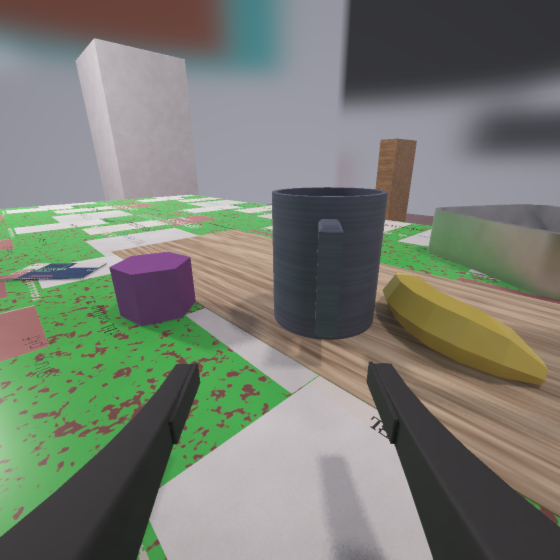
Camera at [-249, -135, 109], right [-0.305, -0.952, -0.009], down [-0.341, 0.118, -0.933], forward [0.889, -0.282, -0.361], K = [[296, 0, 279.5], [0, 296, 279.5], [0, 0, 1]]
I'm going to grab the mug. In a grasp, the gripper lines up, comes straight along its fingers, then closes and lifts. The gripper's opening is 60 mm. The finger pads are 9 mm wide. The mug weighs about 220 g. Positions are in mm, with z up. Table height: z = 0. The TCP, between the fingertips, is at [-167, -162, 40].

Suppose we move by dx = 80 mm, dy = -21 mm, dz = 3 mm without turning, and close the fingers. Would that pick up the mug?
No

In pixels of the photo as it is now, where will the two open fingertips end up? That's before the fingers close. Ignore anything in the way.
[225, 280] and [322, 280]

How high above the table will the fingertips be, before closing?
43 mm

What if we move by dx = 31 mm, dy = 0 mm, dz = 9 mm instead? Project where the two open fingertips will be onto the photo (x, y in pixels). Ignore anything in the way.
[192, 313] and [329, 312]

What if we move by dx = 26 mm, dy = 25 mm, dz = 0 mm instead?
[132, 346] and [278, 345]
